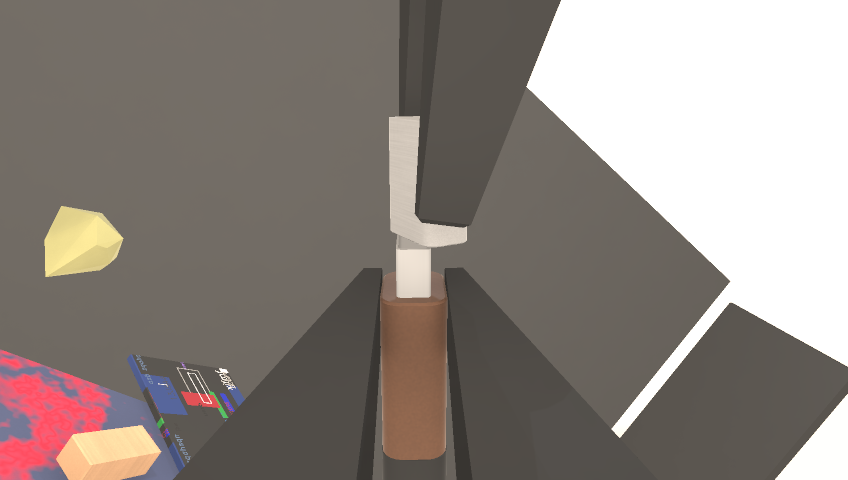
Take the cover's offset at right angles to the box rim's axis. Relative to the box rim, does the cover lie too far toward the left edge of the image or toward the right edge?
It lies too far toward the right edge.
